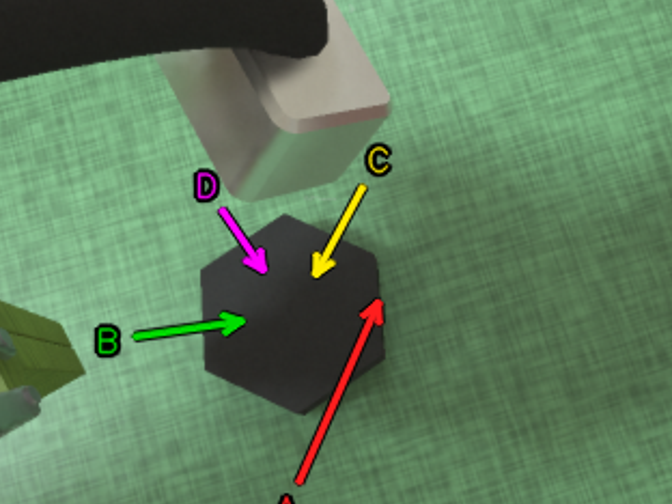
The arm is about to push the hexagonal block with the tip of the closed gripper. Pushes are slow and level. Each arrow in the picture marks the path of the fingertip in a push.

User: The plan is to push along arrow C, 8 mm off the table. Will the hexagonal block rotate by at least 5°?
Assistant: No

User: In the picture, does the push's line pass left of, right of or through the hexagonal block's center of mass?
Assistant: Through it

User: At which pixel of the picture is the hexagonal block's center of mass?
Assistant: (294, 315)

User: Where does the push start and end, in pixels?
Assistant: From (362, 187) to (316, 274)
